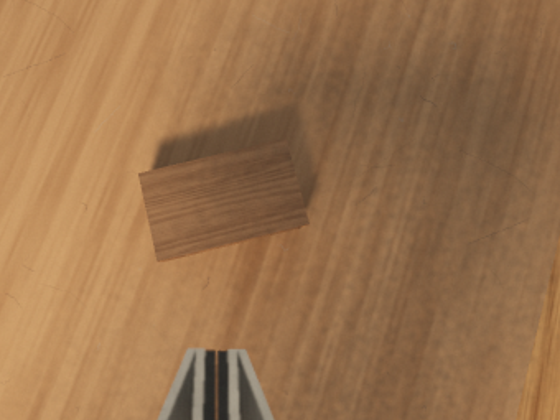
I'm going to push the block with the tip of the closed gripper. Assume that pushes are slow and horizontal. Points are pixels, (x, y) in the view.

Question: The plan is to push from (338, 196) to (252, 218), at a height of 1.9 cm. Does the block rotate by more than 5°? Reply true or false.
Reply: true
